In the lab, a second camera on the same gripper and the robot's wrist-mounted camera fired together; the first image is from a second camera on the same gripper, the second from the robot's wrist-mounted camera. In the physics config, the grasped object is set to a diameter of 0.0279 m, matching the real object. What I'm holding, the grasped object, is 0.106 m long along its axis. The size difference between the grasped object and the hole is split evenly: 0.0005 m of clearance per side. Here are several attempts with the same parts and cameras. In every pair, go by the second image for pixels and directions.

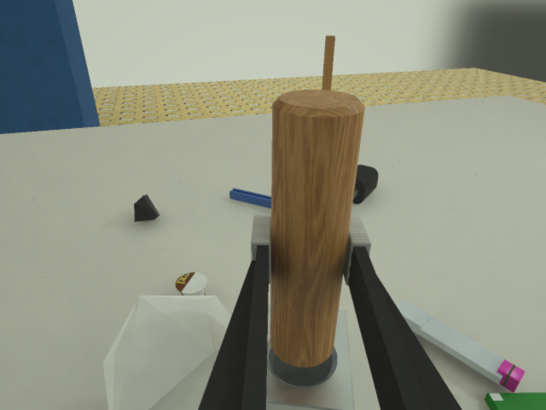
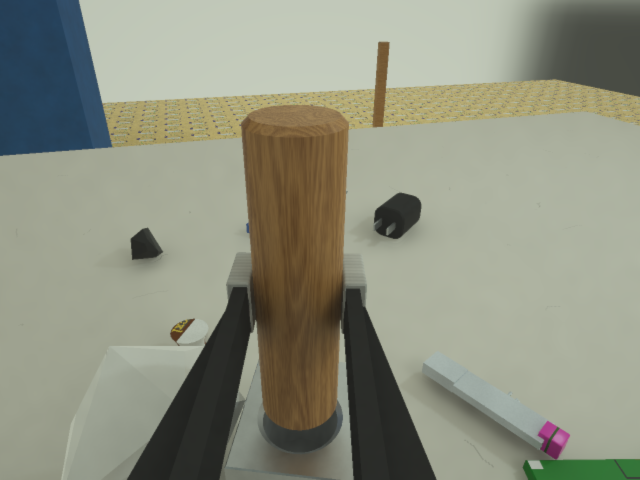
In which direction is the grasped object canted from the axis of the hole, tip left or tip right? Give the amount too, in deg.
0°
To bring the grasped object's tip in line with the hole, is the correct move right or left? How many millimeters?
0 mm
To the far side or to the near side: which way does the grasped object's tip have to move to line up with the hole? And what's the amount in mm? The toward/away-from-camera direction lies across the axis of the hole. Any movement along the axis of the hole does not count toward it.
0 mm
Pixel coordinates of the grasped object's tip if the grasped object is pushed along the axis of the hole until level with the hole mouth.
[300, 415]

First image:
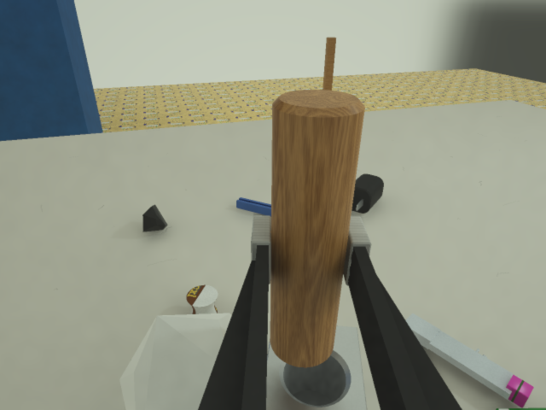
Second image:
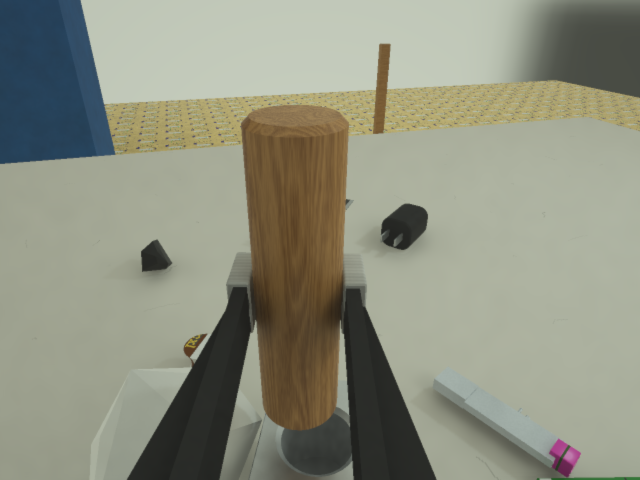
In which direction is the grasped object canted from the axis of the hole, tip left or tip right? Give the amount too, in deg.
0°
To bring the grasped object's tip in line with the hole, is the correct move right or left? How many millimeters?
right, 7 mm
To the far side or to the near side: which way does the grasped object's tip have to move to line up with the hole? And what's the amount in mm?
near side, 2 mm
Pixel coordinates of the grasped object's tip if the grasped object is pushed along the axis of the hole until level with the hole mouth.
[300, 431]

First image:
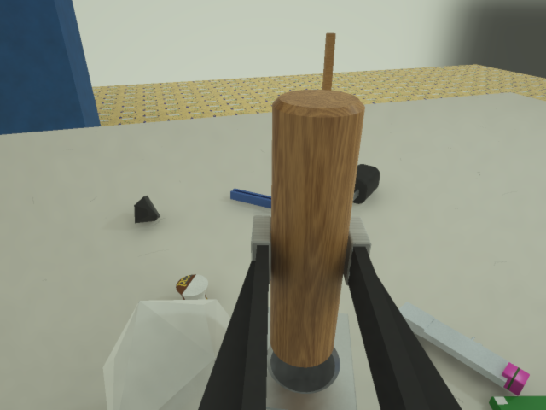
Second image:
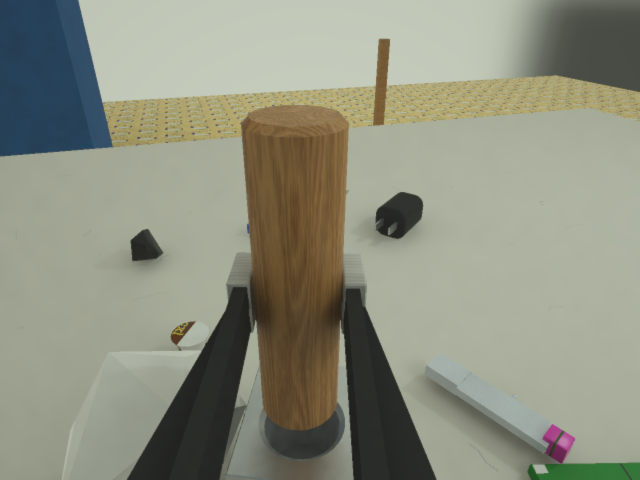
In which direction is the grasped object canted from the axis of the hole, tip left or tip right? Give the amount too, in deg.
0°
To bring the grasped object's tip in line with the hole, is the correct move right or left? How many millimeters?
right, 1 mm
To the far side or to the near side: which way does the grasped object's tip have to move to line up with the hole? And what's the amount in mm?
near side, 2 mm
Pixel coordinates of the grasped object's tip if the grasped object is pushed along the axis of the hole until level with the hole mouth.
[300, 415]

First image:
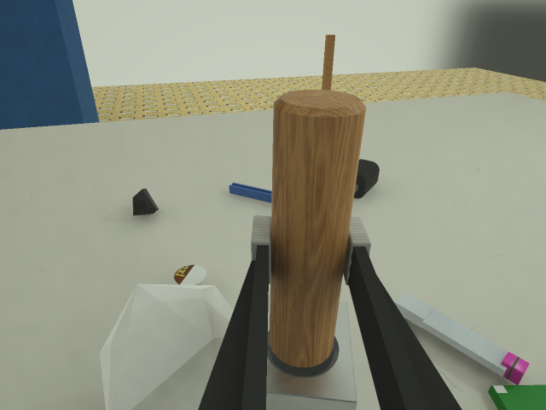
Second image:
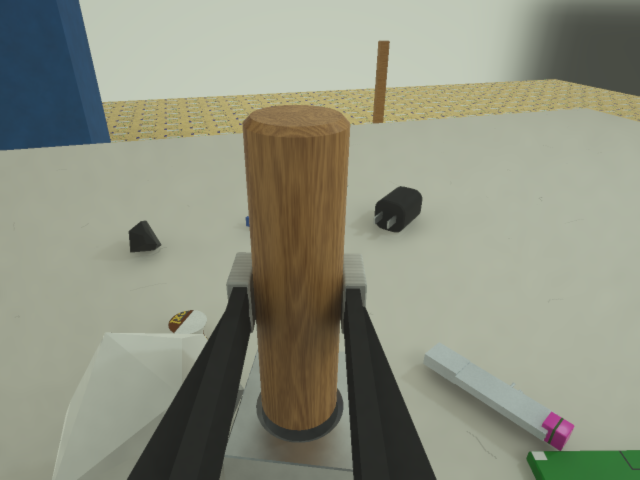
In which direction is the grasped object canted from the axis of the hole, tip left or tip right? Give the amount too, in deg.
0°
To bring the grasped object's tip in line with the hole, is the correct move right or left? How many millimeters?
0 mm
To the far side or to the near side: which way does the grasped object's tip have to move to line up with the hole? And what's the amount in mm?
0 mm
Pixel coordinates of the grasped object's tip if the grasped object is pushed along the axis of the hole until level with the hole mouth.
[299, 403]
